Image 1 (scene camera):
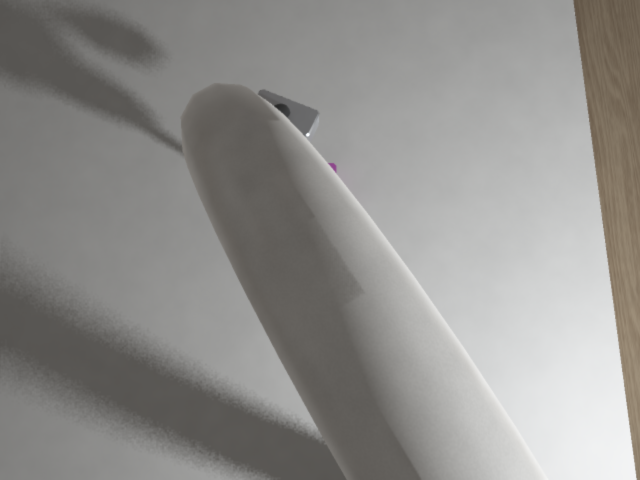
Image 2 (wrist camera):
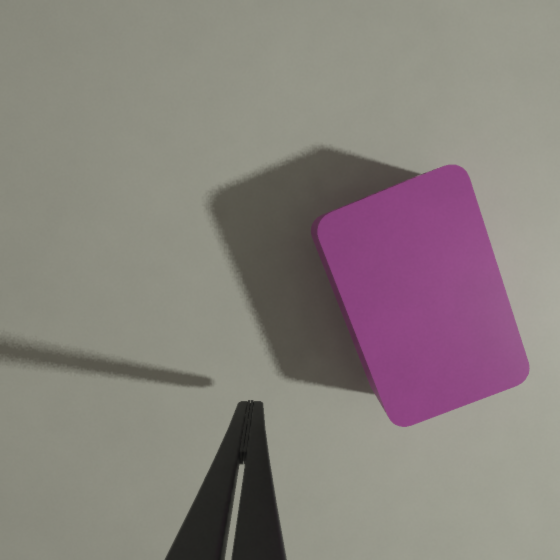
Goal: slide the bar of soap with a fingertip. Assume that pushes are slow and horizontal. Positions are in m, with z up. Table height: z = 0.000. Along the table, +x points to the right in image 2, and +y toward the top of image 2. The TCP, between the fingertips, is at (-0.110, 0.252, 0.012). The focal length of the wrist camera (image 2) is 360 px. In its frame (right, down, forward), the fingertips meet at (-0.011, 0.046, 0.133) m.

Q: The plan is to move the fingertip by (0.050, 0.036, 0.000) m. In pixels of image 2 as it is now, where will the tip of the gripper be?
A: (389, 309)

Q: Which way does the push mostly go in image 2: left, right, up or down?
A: right

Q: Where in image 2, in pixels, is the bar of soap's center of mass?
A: (413, 296)

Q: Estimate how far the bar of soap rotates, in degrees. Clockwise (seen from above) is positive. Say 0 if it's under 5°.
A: 0

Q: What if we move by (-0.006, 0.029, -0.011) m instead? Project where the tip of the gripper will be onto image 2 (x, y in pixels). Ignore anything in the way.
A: (235, 321)

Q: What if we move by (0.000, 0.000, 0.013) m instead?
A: (246, 424)

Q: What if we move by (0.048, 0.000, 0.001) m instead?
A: (381, 406)

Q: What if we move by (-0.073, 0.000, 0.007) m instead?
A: (40, 415)

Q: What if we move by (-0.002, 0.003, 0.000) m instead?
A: (245, 398)
